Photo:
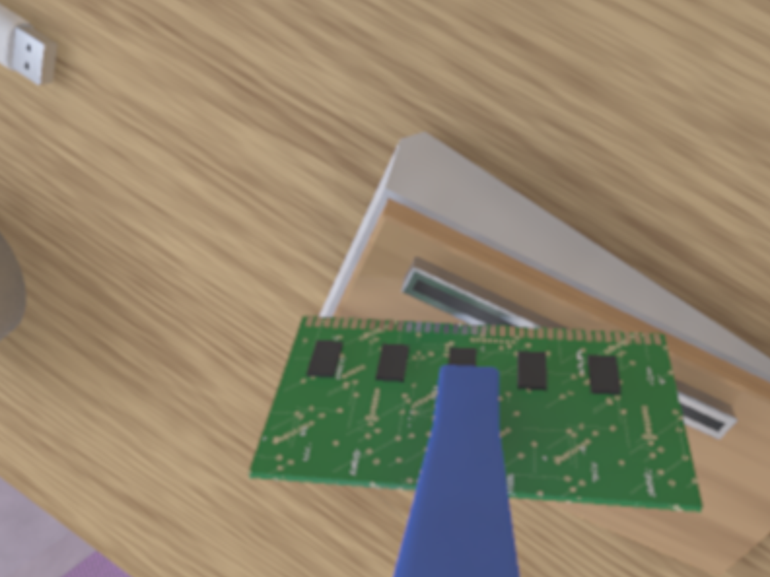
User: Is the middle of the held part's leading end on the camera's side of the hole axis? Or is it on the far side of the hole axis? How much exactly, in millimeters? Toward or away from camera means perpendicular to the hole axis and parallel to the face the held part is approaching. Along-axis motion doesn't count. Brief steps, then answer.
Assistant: Leading end at [478, 326], hole at [574, 358]
Gap along the axis ≈ 2.3 mm
Pushed straight in, it lands at [479, 321]
Its miss has a component of 43.6 px towards the camera
Scale that way ≈ 3.89 px/mm
Offset = 43.6 / 3.89 = 11.2 mm
So: Camera's side, 11.2 mm
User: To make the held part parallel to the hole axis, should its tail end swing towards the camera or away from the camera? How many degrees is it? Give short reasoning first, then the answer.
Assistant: Leading end at [478, 326]
10 mm back along its center line: [476, 355]
If it were straight, that would be at [477, 351]
The difference has a component of 4.1 px away from the camera
At about 4.11 px/mm, that's 4.1 / 4.11 = 1.0 mm
Its tail end leans asin(1.0 / 10) = 6° that way, so its leading end points towards the camera
So: Towards, 6°
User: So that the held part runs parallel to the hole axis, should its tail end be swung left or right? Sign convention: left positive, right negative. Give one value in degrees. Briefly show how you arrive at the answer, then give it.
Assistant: Leading end at [478, 326]
10 mm back along its center line: [476, 355]
If it were straight, that would be at [477, 351]
The difference has a component of 1.0 px left
At about 4.85 px/mm, that's 1.0 / 4.85 = 0.2 mm
Its tail end leans asin(0.2 / 10) = 1° that way, so its leading end points right
So: -1
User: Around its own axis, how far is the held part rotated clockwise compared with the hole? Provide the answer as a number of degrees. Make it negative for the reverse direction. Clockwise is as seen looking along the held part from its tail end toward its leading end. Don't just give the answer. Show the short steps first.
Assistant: Across its leading end, its midline runs from [310, 318] to [655, 335]
Matched to the hole, that would run from [320, 256] to [624, 391]
So it's rolled about 25° counterclockwise
So: -25
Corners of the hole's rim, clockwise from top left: [419, 279], [724, 422], [716, 431], [413, 290]
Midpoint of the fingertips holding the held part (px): [467, 405]
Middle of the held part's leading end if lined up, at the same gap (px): [574, 364]
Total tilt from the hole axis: 6°
